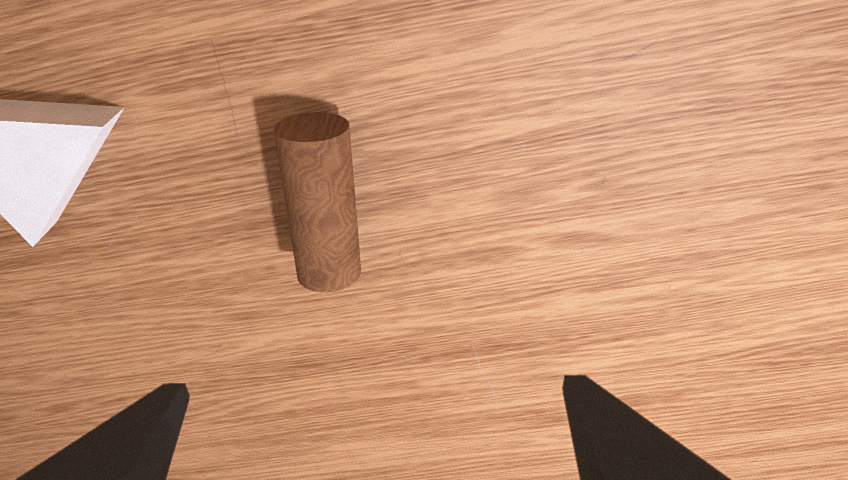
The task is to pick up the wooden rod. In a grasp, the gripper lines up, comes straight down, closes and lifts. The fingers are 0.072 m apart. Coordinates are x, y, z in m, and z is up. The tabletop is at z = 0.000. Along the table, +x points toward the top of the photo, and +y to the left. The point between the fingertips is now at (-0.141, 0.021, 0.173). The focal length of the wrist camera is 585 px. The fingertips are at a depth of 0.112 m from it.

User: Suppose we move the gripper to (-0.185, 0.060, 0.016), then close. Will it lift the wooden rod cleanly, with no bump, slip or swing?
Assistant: Yes
